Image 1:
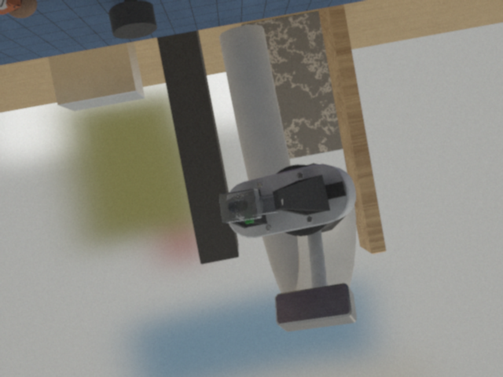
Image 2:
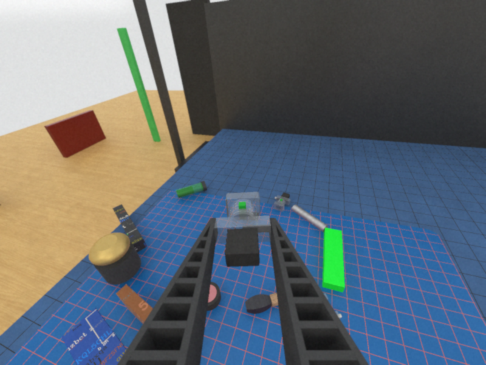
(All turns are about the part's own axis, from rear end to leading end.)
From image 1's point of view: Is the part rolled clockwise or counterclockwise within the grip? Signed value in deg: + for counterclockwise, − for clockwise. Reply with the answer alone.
-3

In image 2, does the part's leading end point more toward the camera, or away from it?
away

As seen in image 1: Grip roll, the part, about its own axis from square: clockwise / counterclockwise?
clockwise
